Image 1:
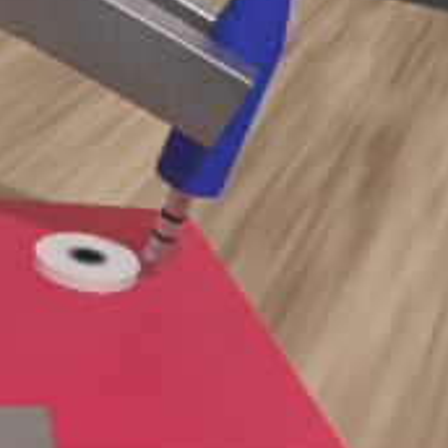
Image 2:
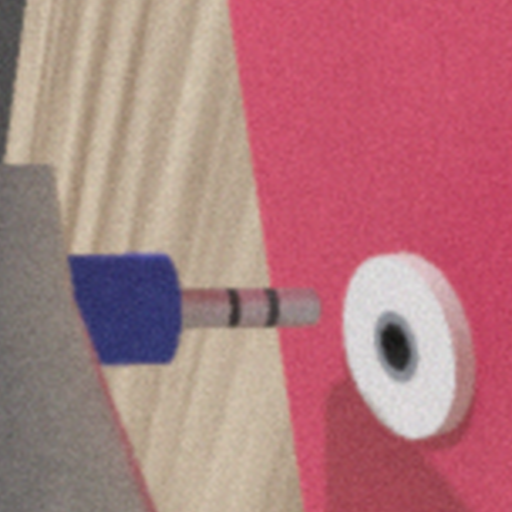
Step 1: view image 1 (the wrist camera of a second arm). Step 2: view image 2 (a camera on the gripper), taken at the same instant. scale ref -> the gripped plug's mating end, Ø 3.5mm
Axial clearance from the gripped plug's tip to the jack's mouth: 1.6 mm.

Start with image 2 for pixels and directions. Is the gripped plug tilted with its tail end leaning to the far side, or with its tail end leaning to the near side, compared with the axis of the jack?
far side

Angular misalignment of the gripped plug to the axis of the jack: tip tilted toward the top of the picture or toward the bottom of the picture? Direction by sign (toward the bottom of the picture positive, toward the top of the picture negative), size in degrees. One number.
9

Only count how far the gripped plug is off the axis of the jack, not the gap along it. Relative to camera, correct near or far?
Near

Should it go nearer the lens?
Yes
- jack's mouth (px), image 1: [87, 256]
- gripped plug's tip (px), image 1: [153, 260]
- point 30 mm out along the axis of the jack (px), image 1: [125, 57]
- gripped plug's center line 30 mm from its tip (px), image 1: [231, 77]
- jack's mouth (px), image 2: [395, 346]
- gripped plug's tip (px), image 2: [316, 307]
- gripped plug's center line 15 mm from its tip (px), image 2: [153, 309]
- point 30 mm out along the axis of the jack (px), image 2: [57, 411]
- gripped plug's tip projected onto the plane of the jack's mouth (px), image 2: [332, 304]
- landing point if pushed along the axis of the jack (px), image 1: [151, 270]

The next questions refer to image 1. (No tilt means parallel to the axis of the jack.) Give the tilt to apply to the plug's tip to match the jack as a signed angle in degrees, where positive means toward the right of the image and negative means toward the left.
+9°

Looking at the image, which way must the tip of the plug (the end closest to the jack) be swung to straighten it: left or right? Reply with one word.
right
